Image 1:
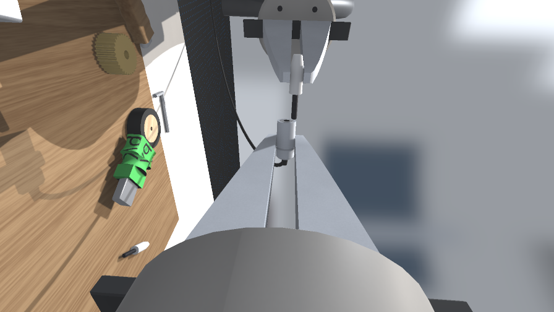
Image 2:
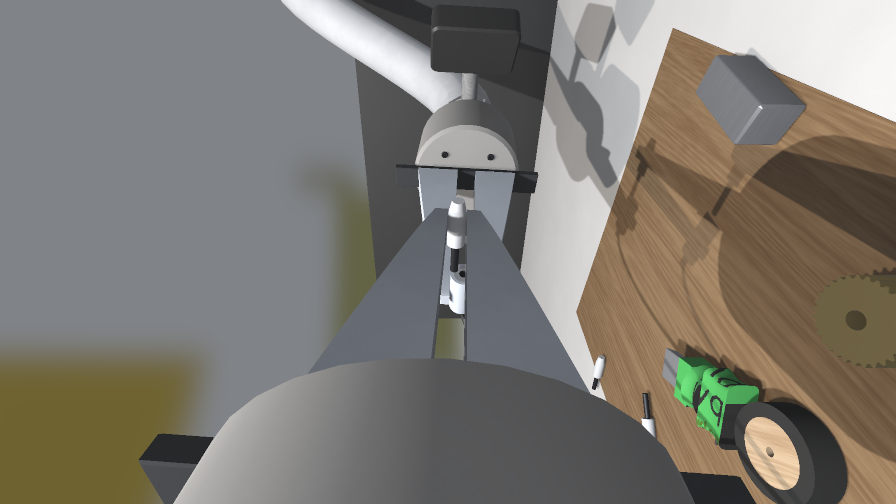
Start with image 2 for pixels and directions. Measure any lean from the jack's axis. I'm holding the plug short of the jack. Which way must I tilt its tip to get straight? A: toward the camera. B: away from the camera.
B

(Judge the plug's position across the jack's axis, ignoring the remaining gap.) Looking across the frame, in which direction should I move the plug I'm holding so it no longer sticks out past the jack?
To the right.

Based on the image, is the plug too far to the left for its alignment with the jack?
Yes

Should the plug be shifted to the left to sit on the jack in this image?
No
